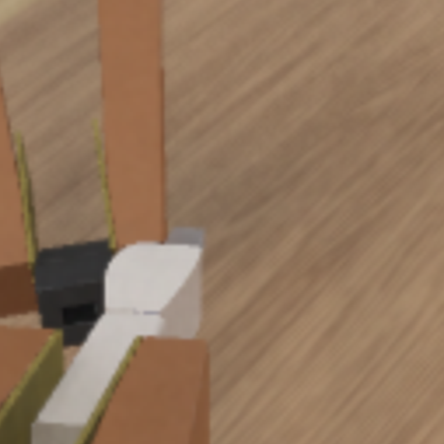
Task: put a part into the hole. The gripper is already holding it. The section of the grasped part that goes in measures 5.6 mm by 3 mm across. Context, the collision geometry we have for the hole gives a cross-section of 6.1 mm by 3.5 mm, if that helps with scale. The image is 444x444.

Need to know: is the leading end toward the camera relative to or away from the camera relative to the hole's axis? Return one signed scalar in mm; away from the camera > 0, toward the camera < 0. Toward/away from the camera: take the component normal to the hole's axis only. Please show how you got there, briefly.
Leading end at (191, 234), hole at (80, 314)
Gap along the axis ≈ 1.4 mm
Pushed straight in, it lands at (190, 231)
Its miss has a component of 59.6 px toward the camera
Scale that way ≈ 5.38 px/mm
Offset = 59.6 / 5.38 = 11.1 mm
So: -11.1

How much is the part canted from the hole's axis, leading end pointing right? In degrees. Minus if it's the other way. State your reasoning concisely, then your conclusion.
Leading end at (191, 234)
50 mm back along its center line: (118, 357)
If it were straight, that would be at (225, 331)
The difference has a component of 109.6 px left
At about 7.04 px/mm, that's 109.6 / 7.04 = 15.6 mm
Its back end leans asin(15.6 / 50) = 18° that way, so its leading end points right
So: 18

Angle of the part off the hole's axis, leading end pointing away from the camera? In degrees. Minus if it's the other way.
-2

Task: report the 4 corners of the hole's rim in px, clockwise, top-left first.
(61, 308), (95, 302), (98, 320), (64, 326)

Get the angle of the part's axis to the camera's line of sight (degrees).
24°

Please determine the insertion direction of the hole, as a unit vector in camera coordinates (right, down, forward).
[-0.20, -0.39, 0.90]

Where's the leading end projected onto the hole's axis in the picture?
(80, 317)
